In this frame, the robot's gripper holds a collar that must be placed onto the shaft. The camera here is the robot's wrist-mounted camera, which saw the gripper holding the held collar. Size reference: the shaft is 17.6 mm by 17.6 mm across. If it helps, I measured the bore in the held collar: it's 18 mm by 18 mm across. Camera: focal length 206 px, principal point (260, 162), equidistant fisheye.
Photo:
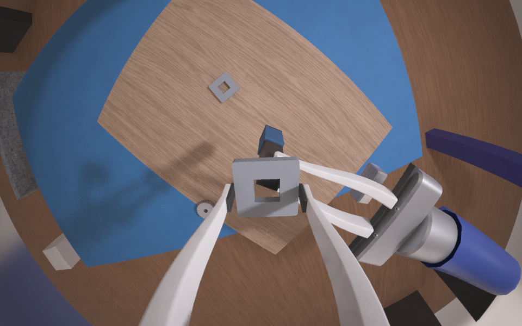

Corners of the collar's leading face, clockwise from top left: (233, 158), (298, 156), (296, 210), (239, 211)
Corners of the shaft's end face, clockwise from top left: (265, 168), (284, 175), (275, 190), (258, 184)
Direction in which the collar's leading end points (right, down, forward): [0.03, -0.38, 0.93]
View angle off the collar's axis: 29°
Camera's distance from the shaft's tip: 15.2 cm
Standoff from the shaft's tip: 7.5 mm
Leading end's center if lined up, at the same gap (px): (271, 184)
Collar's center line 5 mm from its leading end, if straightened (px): (266, 190)
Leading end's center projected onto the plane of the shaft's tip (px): (266, 181)

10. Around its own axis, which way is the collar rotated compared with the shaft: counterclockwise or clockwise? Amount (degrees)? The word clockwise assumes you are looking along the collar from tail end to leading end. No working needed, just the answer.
Counterclockwise, 25°

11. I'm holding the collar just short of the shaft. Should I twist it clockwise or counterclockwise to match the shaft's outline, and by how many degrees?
Clockwise, 25 degrees.

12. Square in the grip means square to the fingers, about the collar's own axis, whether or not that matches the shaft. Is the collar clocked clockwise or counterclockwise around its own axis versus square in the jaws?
Counterclockwise
